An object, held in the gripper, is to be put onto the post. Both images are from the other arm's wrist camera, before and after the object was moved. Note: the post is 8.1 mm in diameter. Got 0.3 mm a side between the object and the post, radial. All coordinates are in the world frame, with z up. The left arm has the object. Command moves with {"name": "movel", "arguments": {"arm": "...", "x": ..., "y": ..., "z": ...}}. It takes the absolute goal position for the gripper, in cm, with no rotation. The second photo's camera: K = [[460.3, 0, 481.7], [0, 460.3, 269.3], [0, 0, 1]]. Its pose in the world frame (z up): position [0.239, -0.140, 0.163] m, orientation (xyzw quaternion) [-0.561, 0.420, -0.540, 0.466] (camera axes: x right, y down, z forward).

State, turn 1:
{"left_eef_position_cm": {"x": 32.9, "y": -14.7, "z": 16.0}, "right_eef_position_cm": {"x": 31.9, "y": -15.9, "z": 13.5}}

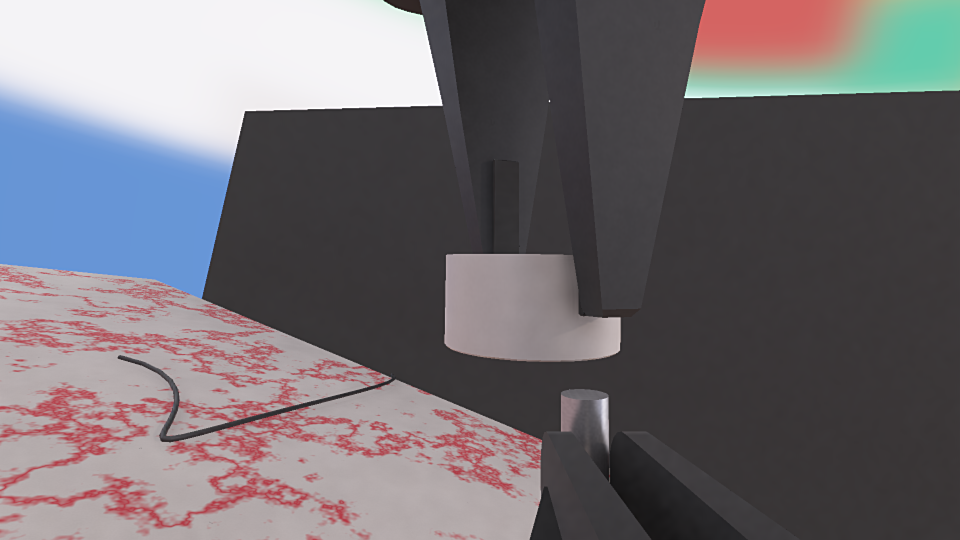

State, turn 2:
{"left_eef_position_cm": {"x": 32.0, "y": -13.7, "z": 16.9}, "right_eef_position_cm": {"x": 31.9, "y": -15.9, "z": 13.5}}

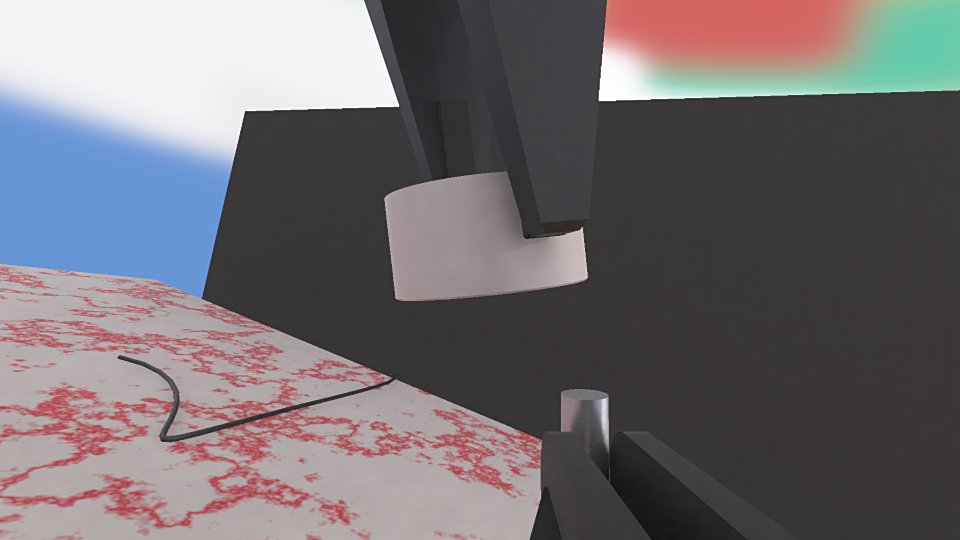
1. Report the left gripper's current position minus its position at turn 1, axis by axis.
{"x": -0.9, "y": 1.0, "z": 0.9}
